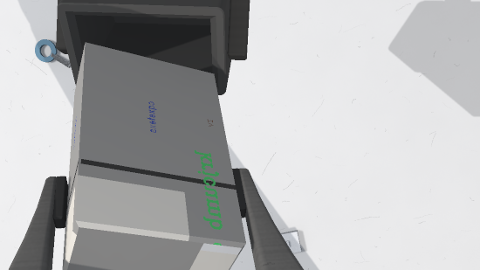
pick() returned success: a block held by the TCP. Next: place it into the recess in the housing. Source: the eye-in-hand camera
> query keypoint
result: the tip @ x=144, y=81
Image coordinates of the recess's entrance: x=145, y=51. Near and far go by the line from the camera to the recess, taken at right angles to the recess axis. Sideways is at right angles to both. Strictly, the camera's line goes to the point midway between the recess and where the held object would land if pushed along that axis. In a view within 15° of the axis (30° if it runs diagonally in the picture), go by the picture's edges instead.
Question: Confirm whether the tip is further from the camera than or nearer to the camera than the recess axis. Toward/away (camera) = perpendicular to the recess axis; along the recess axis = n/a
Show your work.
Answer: Tip at x=144, y=81, recess at x=145, y=51
Gap along the axis ≈ 11.0 mm
Pushed straight in, it lands at x=151, y=63
Its miss has a component of 7.8 px further from the camera
Scale that way ≈ 2.7 px/mm
Offset = 7.8 / 2.7 = 2.9 mm
So: further

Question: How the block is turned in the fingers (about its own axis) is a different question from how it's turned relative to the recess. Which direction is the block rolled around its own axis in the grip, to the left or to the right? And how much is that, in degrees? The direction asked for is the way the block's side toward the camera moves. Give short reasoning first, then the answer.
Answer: Across its tip, its midline runs from x=82, y=67 to x=201, y=94
Square in the fingers, that would run from x=82, y=82 to x=204, y=80
So it's rolled about 17° to the right
So: 17° right

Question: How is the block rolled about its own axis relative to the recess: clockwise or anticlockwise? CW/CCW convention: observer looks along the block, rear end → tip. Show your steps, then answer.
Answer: Across its tip, its midline runs from x=82, y=67 to x=201, y=94
Matched to the recess, that would run from x=83, y=87 to x=204, y=76
So it's rolled about 22° clockwise
So: clockwise

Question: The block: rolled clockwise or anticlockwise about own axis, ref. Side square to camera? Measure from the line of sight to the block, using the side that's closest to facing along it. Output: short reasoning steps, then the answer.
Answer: Across its tip, its midline runs from x=82, y=67 to x=201, y=94
Square to the camera, that would run from x=82, y=82 to x=204, y=80
So it's rolled about 17° clockwise
So: clockwise

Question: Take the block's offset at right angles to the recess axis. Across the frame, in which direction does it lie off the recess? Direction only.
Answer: right

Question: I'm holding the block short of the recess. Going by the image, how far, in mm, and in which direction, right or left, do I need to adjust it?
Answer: 3.0 mm, left

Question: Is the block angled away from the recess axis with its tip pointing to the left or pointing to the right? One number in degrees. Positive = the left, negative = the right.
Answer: 14

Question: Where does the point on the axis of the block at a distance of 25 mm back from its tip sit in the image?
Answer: x=147, y=135

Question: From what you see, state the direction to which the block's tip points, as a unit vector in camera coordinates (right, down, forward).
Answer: [-0.14, -0.77, 0.63]

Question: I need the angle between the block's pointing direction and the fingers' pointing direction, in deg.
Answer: 0

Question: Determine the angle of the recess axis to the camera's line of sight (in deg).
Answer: 32
